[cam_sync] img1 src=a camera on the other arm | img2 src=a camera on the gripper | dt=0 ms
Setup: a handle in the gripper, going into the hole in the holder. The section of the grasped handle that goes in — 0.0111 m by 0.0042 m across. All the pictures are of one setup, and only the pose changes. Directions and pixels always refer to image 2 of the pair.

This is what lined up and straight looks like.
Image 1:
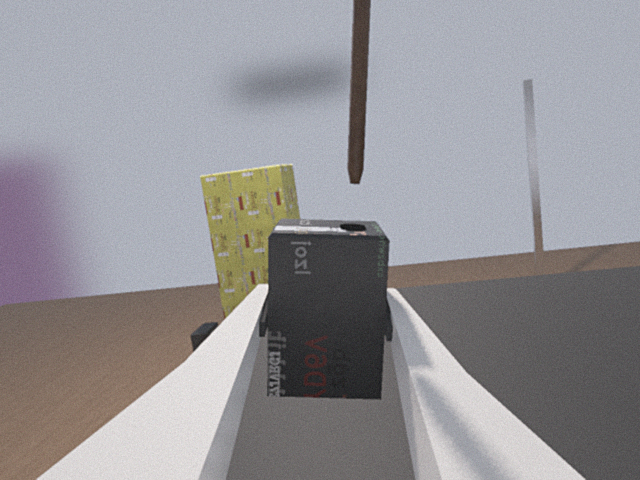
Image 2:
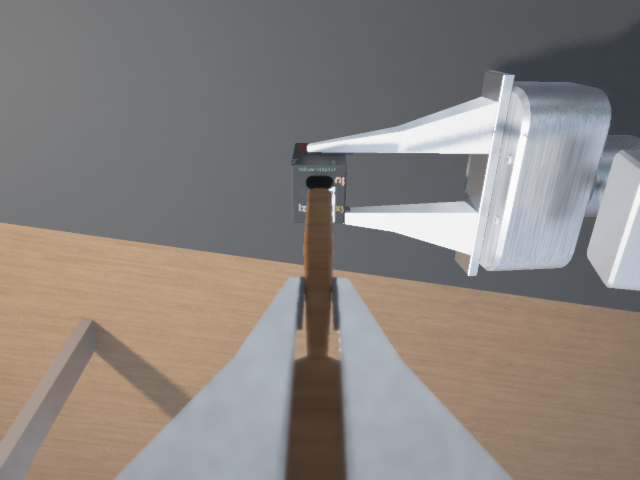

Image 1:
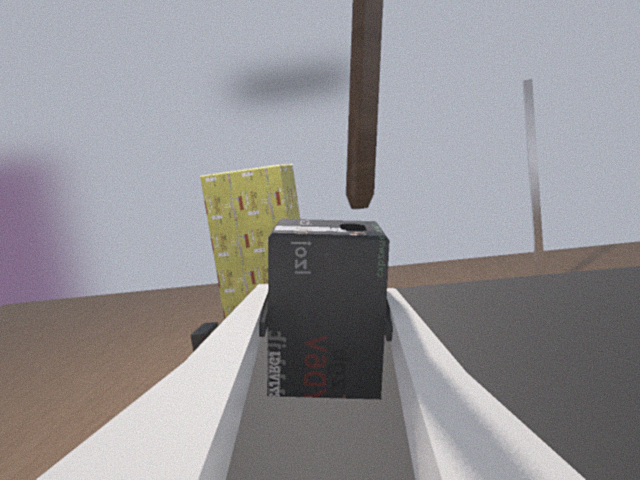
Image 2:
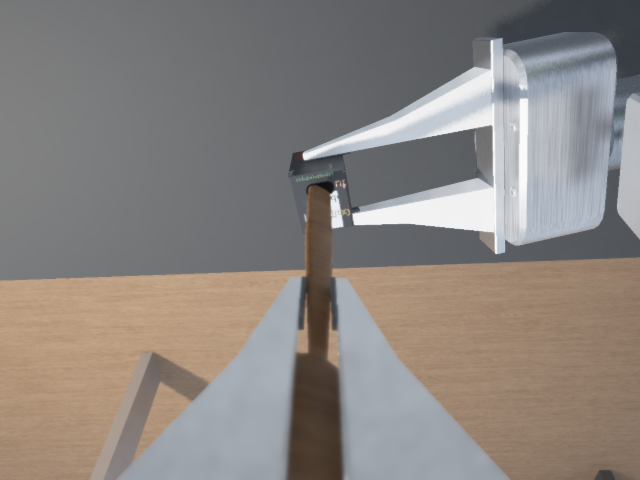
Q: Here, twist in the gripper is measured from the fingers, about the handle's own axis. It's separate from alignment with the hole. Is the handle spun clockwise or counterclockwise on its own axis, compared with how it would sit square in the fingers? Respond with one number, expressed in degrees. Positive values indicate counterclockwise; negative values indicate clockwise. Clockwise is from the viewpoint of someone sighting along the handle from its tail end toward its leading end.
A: -27
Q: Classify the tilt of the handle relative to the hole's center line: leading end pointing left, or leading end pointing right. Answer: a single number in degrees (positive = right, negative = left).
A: 0
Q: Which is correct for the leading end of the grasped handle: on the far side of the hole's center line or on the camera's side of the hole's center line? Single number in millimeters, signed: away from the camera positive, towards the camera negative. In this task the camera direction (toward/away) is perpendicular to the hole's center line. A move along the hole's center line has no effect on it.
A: -1.6
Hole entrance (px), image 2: (320, 189)
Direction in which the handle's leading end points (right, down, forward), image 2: [0.00, -0.43, 0.90]

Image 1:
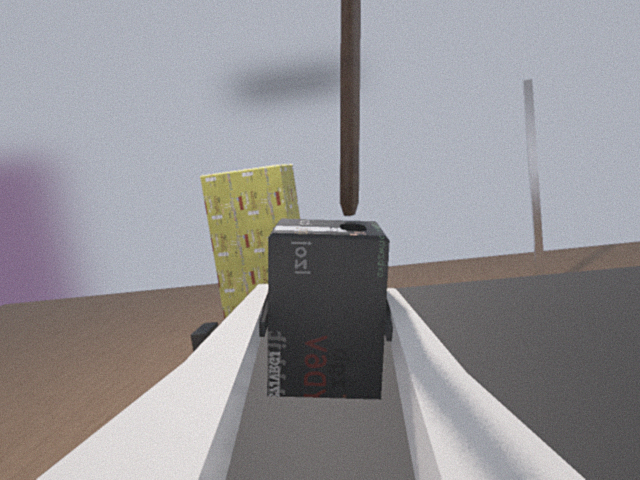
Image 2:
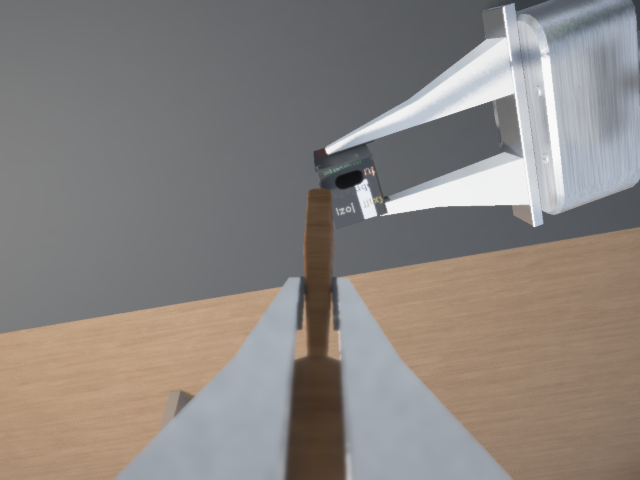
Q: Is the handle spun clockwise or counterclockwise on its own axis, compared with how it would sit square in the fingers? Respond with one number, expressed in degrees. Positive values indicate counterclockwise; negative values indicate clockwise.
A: 0
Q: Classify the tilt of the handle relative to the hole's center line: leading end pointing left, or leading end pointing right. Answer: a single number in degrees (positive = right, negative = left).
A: +3
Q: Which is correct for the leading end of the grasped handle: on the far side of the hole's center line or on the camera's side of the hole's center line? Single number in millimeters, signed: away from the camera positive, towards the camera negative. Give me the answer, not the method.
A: +1.7
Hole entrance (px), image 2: (349, 179)
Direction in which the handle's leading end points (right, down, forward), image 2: [0.00, -0.43, 0.90]

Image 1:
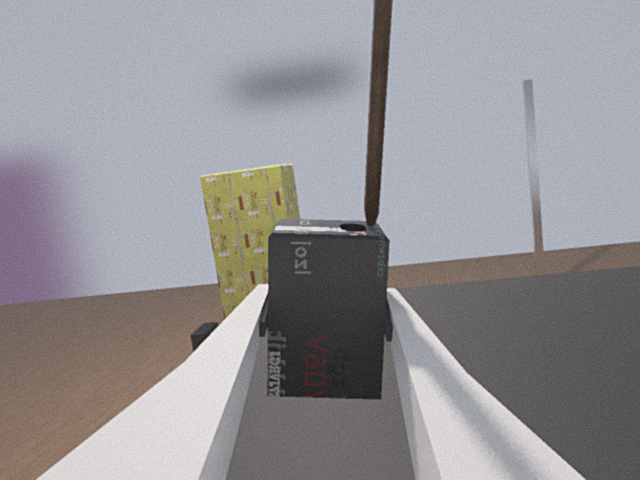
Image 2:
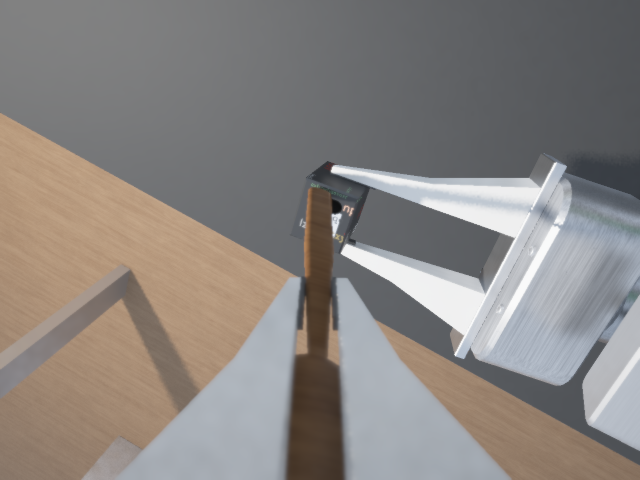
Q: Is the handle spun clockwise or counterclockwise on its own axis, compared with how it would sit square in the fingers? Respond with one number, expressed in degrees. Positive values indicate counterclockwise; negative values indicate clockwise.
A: -18
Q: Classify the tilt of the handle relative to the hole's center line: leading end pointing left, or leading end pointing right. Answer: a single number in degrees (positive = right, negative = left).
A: -14
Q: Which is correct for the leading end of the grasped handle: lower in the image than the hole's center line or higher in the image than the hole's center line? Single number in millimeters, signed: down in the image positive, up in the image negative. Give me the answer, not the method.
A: -6.9
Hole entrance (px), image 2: (327, 204)
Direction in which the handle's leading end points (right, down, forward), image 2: [0.00, -0.43, 0.90]

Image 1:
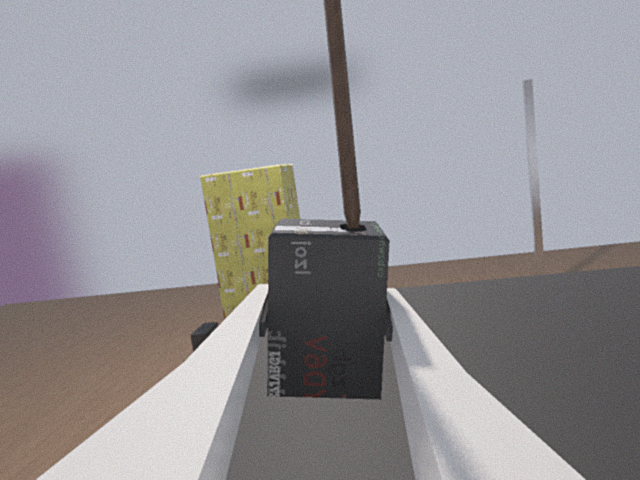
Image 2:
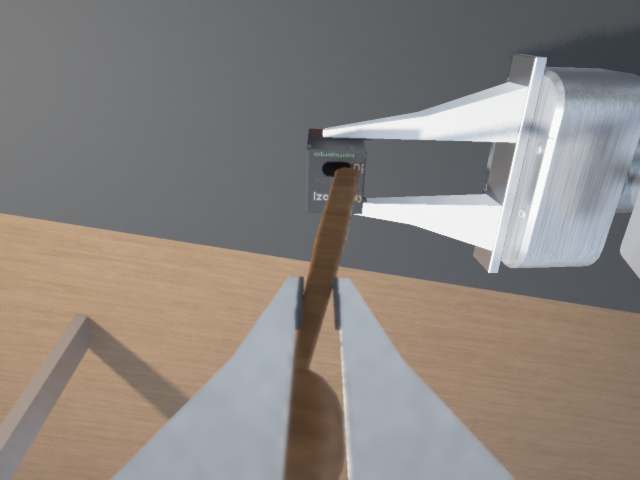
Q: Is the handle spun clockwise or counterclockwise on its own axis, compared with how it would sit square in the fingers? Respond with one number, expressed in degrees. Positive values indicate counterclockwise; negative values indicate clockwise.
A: +1
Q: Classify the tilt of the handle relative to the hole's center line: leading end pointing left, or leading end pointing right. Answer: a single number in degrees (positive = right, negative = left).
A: +9
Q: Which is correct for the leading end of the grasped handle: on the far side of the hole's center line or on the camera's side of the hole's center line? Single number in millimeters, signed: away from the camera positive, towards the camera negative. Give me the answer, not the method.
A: +1.1
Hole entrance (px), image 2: (337, 169)
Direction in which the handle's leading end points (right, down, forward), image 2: [0.15, -0.53, 0.84]
